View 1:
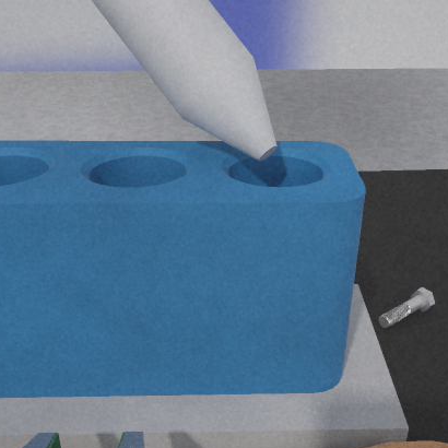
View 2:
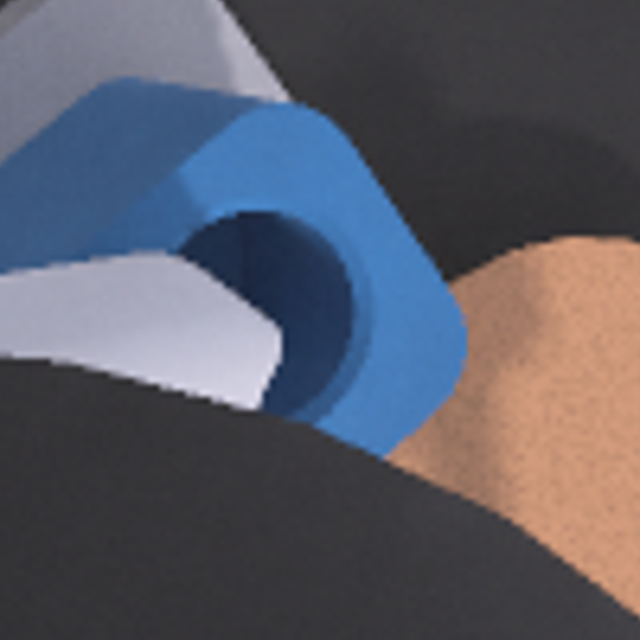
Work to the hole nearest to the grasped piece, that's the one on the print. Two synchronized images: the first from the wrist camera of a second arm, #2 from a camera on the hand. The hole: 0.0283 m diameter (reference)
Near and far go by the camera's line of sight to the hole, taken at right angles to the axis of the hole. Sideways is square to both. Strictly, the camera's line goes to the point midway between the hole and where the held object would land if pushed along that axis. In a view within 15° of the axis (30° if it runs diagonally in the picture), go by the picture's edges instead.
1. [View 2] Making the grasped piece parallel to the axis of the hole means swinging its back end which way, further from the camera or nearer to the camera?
further
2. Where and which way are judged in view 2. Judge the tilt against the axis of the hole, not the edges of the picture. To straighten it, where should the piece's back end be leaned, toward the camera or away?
It should be leaned away from the camera.
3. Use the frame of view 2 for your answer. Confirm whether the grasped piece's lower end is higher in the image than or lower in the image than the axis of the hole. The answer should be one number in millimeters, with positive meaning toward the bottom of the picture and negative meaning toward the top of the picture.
2.5
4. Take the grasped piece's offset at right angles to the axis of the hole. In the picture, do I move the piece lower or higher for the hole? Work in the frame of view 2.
Move it higher in the picture.
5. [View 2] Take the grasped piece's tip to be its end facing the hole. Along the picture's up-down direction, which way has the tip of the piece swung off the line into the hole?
Upward
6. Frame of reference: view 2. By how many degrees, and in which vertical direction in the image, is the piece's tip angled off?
19.3° up
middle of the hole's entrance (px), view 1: (276, 165)
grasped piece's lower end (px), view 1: (267, 153)
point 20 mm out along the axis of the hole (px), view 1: (278, 96)
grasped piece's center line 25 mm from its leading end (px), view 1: (216, 86)
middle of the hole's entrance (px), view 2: (260, 322)
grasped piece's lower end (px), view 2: (258, 343)
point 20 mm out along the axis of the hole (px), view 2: (321, 352)
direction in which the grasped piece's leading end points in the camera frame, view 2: [0.67, -0.09, 0.74]
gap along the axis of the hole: 3.9 mm
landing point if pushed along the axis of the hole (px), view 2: (247, 337)
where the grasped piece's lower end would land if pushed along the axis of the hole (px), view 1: (267, 166)
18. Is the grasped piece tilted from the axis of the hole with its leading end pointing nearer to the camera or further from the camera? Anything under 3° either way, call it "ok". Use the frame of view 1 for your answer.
nearer
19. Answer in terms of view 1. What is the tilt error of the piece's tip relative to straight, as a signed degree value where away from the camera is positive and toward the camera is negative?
-35.7°
